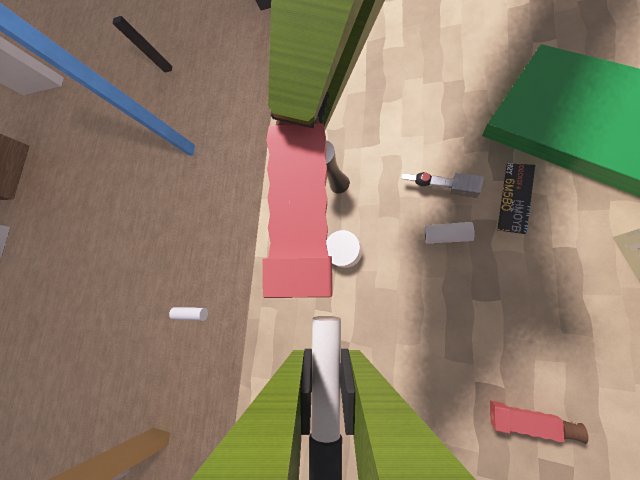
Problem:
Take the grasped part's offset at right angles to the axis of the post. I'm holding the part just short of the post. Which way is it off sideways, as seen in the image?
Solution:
Left.
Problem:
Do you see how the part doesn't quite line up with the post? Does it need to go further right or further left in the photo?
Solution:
It needs to go further right.
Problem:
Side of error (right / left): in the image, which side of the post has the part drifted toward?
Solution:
Left
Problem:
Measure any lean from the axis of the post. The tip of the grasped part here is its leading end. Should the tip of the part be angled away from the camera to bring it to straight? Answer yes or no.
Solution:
yes
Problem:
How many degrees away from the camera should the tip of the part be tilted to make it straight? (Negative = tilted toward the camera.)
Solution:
2.2°
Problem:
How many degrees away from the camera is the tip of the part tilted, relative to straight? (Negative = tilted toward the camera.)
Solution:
-2.2°
